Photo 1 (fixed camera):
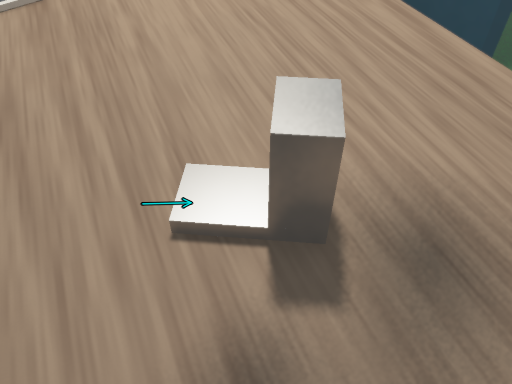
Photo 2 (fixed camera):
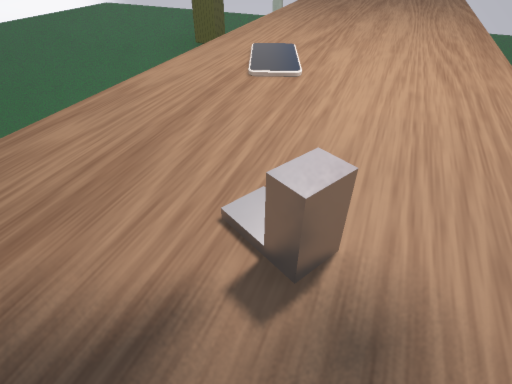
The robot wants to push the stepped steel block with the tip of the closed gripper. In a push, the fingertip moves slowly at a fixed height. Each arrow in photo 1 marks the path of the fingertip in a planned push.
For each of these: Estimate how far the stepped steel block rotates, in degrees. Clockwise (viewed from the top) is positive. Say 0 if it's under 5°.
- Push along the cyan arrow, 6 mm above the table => 0
